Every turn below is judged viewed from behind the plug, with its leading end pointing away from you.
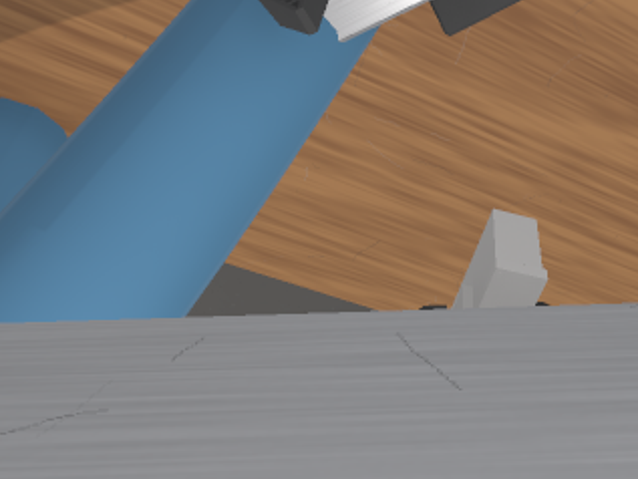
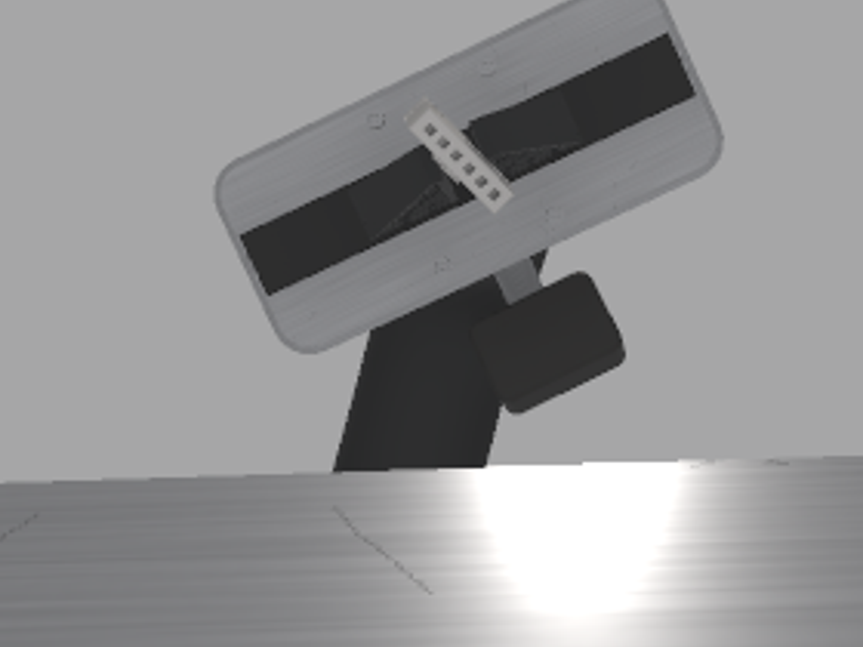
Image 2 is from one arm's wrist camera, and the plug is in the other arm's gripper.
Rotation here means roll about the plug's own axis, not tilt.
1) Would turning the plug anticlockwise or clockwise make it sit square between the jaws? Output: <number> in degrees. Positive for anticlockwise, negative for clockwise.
+19.5

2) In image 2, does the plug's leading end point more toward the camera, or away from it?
Toward

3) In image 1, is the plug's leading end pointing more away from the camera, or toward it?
Away
